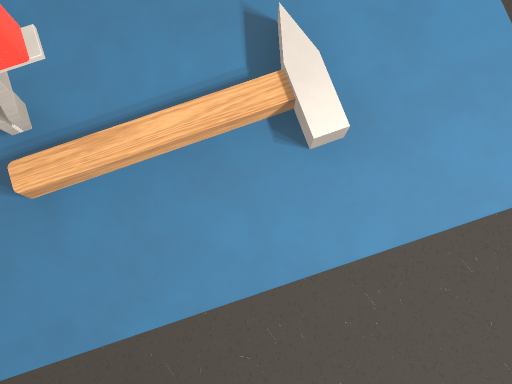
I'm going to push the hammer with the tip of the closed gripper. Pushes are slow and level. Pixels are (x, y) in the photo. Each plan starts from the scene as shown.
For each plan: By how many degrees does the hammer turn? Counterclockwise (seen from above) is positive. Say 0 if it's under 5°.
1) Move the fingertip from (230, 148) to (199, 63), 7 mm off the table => -47
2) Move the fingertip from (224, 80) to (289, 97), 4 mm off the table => 16
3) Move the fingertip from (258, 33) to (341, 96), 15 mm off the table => -54
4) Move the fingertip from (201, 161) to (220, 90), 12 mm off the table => -32
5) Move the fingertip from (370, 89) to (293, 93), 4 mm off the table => 0
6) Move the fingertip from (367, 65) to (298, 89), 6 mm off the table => 0
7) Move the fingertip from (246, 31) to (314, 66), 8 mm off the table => -37
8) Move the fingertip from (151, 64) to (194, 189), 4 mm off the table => 37
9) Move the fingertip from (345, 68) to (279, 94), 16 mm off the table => 0
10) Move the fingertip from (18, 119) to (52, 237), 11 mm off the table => 20
